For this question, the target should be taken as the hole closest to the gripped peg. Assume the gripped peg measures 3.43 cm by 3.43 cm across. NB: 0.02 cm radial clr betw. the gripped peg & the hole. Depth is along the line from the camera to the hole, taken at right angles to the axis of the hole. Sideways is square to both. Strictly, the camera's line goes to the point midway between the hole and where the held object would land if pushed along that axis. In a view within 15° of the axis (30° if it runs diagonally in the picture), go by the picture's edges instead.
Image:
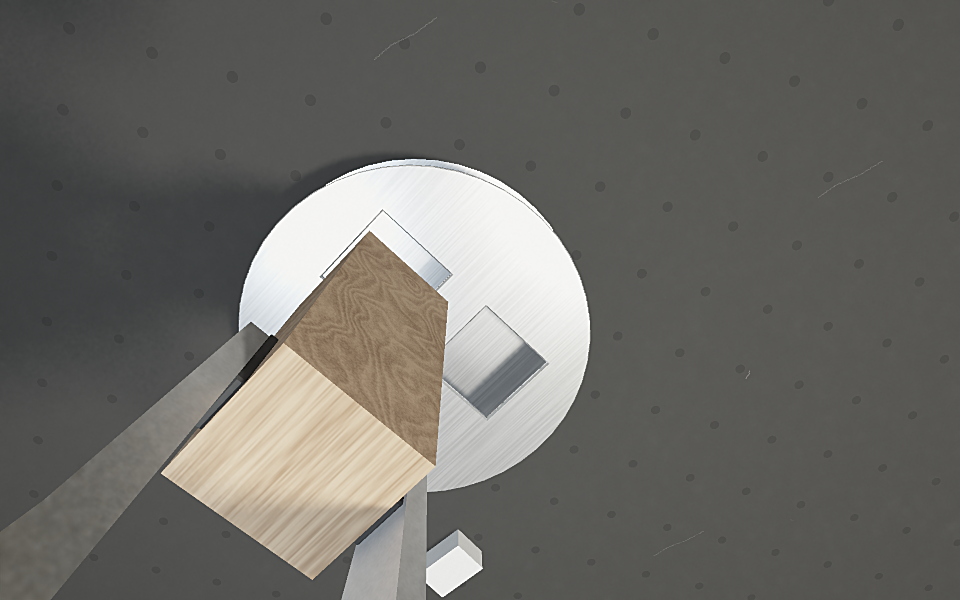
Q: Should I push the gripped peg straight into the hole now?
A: Yes. It's lined up and straight, so guide it straight in.

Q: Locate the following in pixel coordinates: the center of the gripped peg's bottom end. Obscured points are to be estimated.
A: x=374, y=303

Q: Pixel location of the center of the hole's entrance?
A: x=386, y=275

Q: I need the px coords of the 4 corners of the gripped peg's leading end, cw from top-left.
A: x=369, y=230, x=448, y=301, x=379, y=370, x=299, y=304

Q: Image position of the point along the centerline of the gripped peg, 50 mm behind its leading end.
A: x=346, y=365

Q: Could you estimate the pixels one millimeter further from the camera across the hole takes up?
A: 2.5

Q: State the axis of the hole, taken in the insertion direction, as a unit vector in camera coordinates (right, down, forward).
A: [-0.03, -0.31, 0.95]

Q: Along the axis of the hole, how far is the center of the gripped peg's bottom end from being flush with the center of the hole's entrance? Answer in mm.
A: 34 mm

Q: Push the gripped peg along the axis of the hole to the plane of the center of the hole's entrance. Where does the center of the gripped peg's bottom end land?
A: x=386, y=275

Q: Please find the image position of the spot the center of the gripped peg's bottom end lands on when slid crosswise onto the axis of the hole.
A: x=374, y=303
